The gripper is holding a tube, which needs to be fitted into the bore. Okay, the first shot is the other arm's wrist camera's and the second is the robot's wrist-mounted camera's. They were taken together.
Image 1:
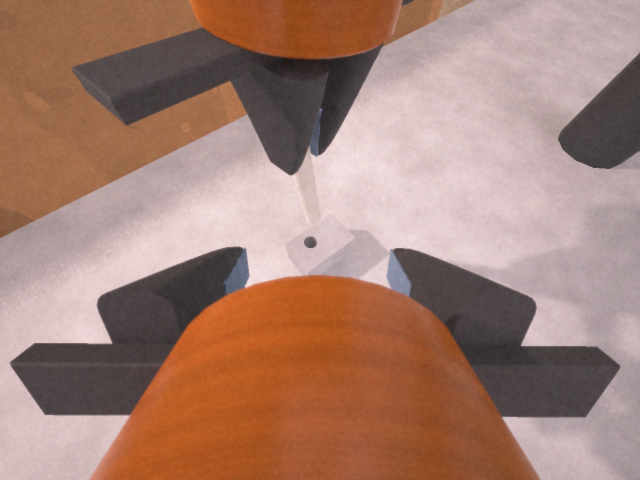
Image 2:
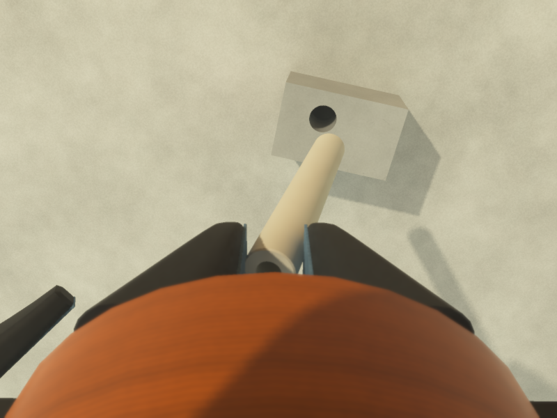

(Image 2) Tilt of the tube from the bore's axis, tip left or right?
Right
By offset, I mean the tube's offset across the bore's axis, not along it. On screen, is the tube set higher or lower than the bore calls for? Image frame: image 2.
lower
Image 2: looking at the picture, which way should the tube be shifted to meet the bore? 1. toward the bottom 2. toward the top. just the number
2
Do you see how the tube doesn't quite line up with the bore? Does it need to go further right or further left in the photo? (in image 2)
It needs to go further left.
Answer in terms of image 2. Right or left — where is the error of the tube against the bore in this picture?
Right
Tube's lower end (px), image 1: (314, 220)
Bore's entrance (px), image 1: (310, 242)
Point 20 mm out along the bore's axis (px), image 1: (310, 231)
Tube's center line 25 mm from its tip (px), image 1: (310, 205)
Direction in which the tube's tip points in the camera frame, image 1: [0.07, 0.34, 0.94]
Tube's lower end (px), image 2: (329, 148)
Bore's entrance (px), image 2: (322, 119)
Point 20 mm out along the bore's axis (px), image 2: (322, 131)
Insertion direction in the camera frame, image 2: [0.10, -0.42, 0.90]
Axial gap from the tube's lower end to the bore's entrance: 36.9 mm
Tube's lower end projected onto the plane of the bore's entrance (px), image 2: (328, 123)
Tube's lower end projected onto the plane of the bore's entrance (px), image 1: (314, 241)
